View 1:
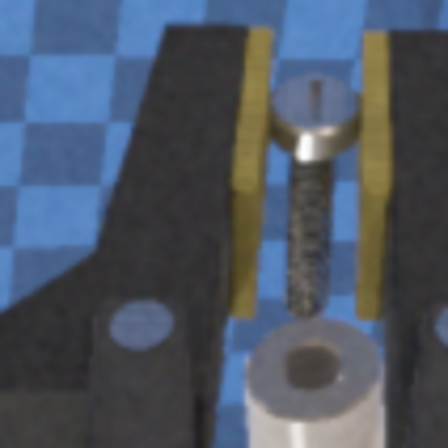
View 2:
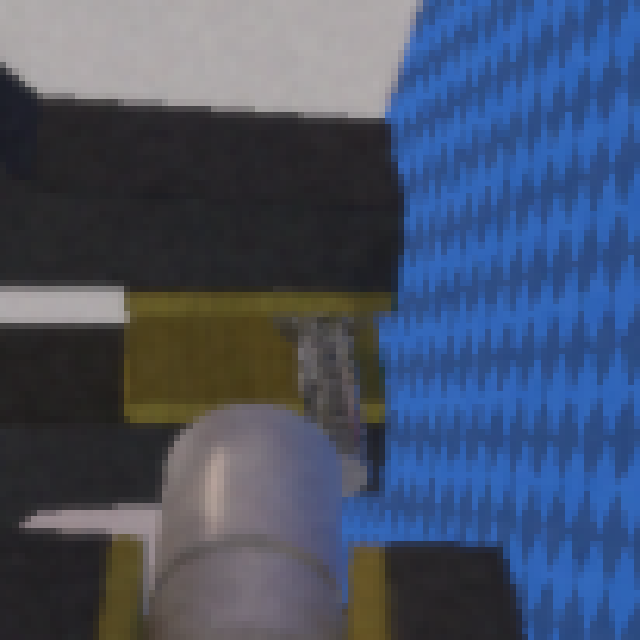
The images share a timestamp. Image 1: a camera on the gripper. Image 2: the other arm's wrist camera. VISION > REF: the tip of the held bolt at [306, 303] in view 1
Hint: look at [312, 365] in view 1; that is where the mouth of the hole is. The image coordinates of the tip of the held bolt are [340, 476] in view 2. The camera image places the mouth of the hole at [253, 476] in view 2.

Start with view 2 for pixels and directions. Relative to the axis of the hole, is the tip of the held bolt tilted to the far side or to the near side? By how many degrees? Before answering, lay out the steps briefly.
Tip at [340, 476]
20 mm back along its center line: [324, 334]
If it were straight, that would be at [339, 351]
The difference has a component of 17.1 px to the near side
At about 9.51 px/mm, that's 17.1 / 9.51 = 1.8 mm
Its rear end leans asin(1.8 / 20) = 5° that way, so its tip points to the far side
Final answer: 5 degrees to the far side
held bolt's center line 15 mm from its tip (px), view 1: [311, 197]
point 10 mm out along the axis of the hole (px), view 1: [307, 289]
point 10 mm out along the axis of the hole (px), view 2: [257, 409]
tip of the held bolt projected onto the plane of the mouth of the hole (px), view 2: [340, 488]
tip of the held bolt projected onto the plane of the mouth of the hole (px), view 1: [307, 316]
